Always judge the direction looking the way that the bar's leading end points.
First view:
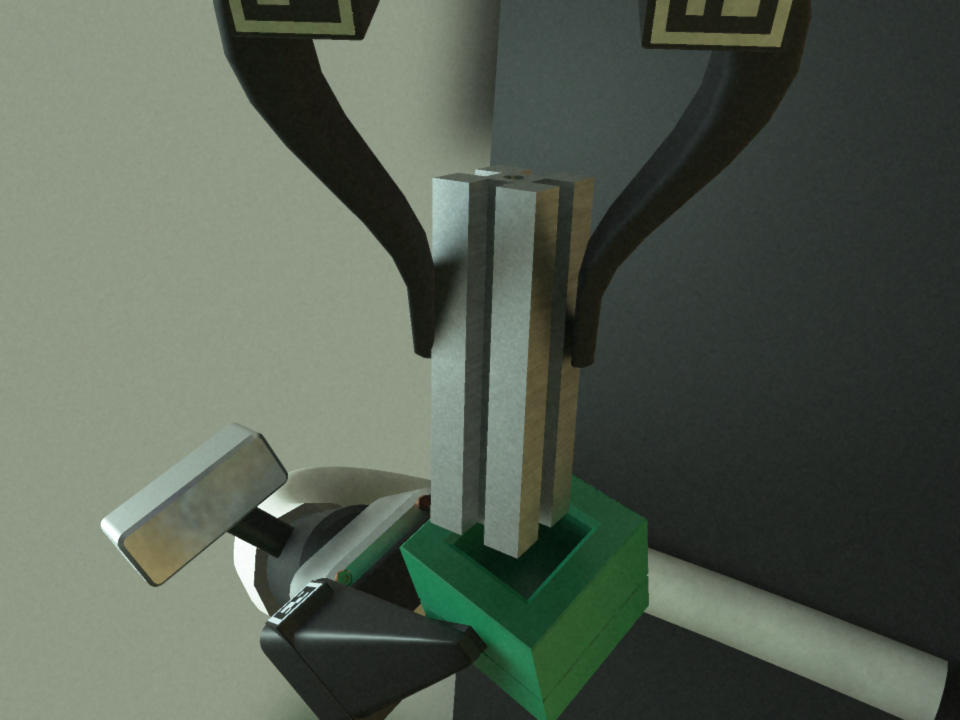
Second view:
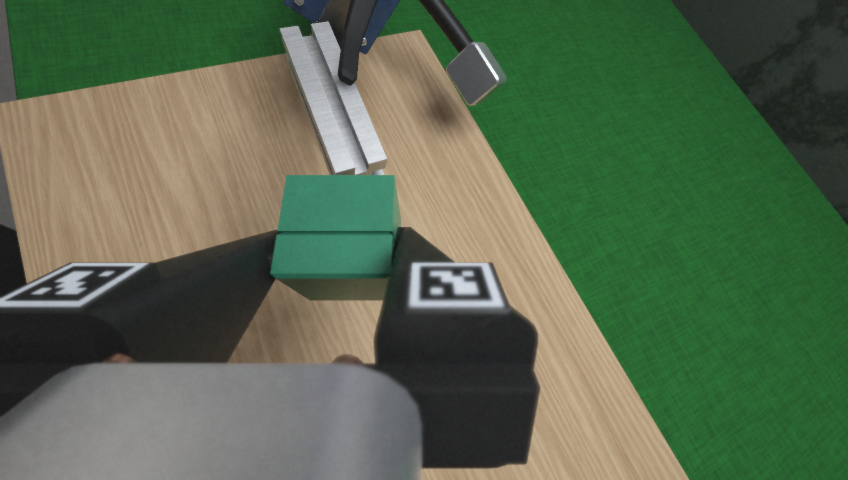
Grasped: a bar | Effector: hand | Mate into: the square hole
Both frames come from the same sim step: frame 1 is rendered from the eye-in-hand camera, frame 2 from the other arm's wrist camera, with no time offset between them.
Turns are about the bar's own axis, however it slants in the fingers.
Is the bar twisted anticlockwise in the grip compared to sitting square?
No
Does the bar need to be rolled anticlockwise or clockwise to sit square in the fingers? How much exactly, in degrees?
Anticlockwise, 28°
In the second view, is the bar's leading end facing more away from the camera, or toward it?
Toward
